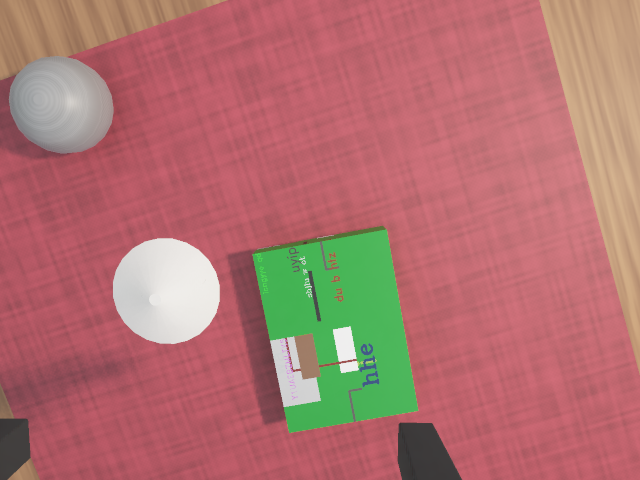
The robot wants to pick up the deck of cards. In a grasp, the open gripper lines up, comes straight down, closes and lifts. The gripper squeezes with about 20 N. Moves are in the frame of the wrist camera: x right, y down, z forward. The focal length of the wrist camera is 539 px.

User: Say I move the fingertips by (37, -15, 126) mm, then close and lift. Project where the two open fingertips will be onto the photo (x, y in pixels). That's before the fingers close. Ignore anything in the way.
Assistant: (243, 313) and (436, 315)

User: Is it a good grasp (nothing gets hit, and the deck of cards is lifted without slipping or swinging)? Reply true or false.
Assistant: true

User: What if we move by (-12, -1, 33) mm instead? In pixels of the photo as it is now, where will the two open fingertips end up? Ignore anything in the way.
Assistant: (47, 396) and (344, 399)

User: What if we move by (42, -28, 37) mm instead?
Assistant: (219, 309) and (510, 311)

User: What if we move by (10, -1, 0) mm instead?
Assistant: (70, 435) and (439, 439)
